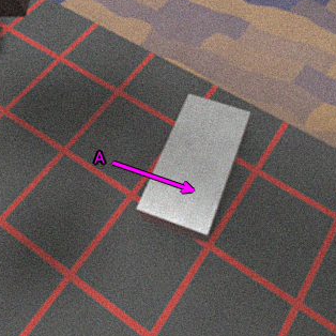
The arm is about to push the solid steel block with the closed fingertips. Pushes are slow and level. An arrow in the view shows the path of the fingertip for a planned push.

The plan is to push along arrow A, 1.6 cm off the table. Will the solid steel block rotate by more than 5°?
Yes
